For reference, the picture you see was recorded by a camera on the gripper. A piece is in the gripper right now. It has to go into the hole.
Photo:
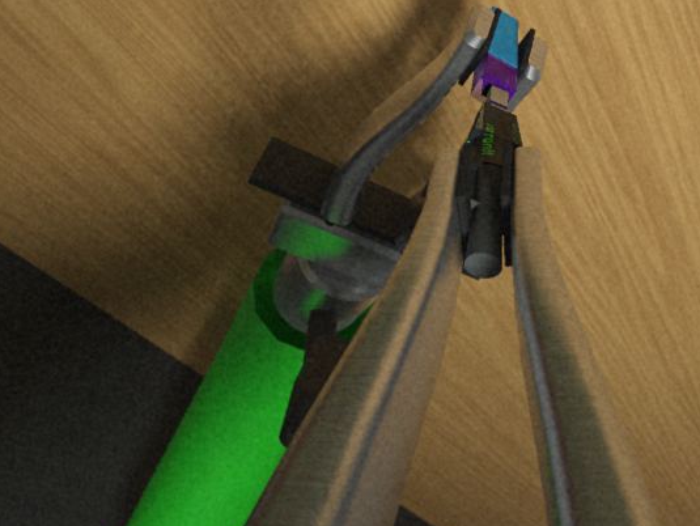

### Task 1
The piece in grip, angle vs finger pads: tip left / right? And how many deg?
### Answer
0°

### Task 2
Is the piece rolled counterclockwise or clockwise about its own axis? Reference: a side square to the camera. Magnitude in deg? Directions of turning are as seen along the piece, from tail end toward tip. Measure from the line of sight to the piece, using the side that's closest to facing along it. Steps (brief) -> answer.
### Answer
Across its tip, its midline runs from (489, 90) to (505, 97)
Square to the camera, that would run from (488, 92) to (506, 94)
So it's rolled about 20° clockwise
So: Clockwise, 20°

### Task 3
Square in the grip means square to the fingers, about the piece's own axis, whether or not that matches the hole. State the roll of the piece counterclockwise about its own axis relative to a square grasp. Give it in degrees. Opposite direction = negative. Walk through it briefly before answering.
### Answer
Across its tip, its midline runs from (489, 90) to (505, 97)
Square in the fingers, that would run from (488, 93) to (506, 93)
So it's rolled about 28° clockwise
So: -28

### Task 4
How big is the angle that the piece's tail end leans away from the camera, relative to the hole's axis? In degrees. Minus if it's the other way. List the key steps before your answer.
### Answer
Tip at (497, 93)
50 mm back along its center line: (486, 225)
If it were straight, that would be at (486, 225)
The difference has a component of 0.0 px closer to the camera
At about 4.2 px/mm, that's 0.0 / 4.2 = 0.0 mm
Its tail end leans asin(0.0 / 50) = 0° that way
So: 0

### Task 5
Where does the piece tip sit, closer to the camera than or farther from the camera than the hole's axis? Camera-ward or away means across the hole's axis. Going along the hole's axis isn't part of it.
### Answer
Closer

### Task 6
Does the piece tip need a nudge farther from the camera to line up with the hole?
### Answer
Yes

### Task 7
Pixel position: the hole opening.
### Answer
(493, 93)

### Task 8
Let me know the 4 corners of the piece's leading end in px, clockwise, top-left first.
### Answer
(491, 85), (508, 92), (503, 101), (486, 94)

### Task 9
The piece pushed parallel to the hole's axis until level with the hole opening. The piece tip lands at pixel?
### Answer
(498, 87)
